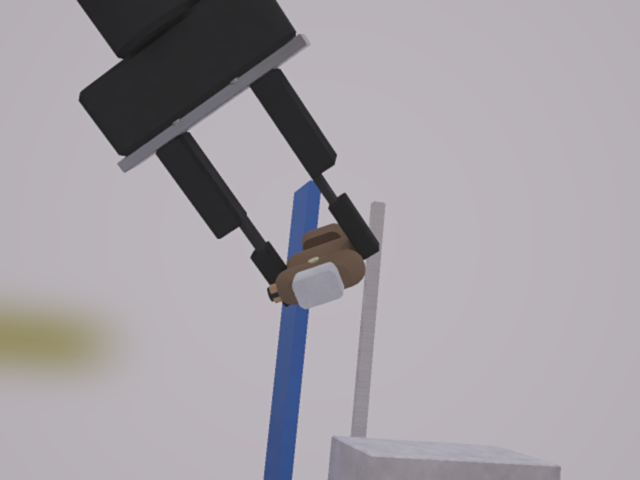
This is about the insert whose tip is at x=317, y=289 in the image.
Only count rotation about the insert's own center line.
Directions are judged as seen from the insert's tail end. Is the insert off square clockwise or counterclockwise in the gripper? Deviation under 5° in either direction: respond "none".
Counterclockwise

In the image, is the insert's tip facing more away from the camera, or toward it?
Toward

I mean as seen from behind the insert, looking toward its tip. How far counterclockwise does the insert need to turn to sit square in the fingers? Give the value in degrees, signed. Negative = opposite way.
-13

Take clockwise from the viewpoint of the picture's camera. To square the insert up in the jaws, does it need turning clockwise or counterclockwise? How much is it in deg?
Counterclockwise, 13°
